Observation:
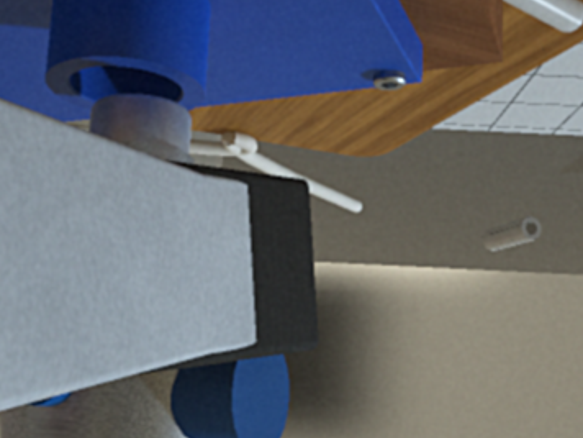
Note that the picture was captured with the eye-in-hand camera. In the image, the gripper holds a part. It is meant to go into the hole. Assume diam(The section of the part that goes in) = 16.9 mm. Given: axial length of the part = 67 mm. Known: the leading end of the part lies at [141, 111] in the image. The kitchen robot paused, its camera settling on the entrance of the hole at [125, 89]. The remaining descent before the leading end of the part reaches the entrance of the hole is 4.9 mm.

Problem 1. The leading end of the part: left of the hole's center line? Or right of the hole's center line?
Right
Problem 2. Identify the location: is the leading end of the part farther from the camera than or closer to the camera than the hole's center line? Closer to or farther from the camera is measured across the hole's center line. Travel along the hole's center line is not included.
Closer
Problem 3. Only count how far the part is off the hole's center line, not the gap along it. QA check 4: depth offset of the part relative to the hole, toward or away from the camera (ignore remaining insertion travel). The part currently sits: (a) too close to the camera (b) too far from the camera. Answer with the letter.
a
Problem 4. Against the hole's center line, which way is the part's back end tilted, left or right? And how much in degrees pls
0.0°
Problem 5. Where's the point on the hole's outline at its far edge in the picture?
[124, 108]
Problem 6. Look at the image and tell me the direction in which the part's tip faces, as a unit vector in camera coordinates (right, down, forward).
[0.05, -0.98, 0.19]
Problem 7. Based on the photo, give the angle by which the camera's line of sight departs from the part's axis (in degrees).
70.3°
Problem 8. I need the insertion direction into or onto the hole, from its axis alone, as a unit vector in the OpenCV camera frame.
[0.05, -0.98, 0.19]
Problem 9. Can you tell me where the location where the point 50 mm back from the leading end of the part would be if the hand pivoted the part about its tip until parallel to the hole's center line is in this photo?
[118, 414]
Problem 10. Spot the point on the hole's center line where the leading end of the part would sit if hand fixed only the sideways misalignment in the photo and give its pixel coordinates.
[123, 116]
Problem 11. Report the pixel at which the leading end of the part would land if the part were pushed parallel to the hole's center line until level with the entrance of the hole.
[143, 84]
